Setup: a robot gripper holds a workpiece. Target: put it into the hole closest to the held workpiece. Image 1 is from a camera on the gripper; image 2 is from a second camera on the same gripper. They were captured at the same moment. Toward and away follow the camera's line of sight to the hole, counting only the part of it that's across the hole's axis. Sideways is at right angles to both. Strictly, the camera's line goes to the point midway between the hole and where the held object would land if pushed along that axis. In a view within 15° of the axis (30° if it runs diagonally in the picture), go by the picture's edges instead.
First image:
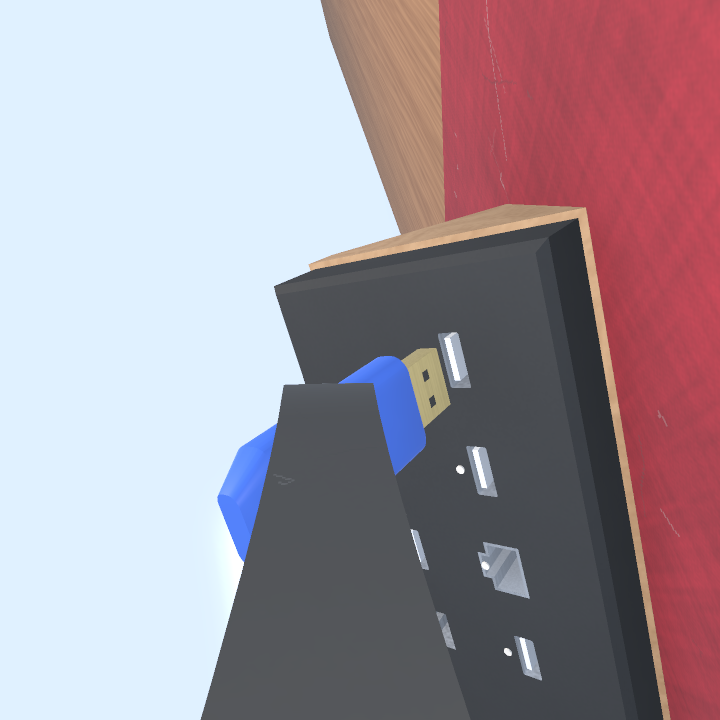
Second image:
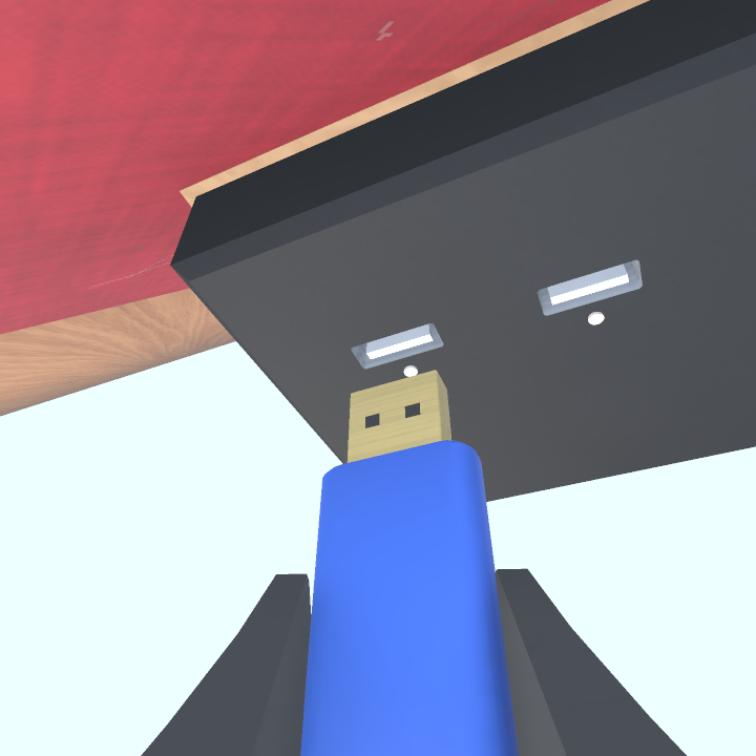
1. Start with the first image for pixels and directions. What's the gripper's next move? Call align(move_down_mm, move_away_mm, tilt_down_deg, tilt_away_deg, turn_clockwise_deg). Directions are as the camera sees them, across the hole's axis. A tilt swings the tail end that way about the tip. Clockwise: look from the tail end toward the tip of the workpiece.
align(0.1, -0.1, 0, 0, 0)
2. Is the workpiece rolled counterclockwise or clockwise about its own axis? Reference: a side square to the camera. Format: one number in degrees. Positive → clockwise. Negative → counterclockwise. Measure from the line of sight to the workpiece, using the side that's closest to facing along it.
+31
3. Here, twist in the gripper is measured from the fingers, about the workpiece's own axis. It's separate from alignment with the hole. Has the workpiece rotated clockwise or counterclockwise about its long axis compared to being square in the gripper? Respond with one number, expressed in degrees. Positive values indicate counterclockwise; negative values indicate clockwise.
+21
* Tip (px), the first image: (434, 376)
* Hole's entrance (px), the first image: (454, 360)
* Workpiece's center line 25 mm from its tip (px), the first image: (357, 437)
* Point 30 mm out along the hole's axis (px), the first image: (368, 430)
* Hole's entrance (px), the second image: (397, 347)
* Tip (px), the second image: (398, 390)
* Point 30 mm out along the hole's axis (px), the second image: (402, 549)
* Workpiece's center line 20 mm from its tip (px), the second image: (401, 532)
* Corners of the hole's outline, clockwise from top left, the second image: (349, 348), (433, 322), (444, 345), (364, 369)
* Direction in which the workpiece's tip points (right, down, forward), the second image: [0.01, -0.75, 0.66]
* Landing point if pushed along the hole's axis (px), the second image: (397, 347)
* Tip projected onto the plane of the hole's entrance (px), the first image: (453, 360)
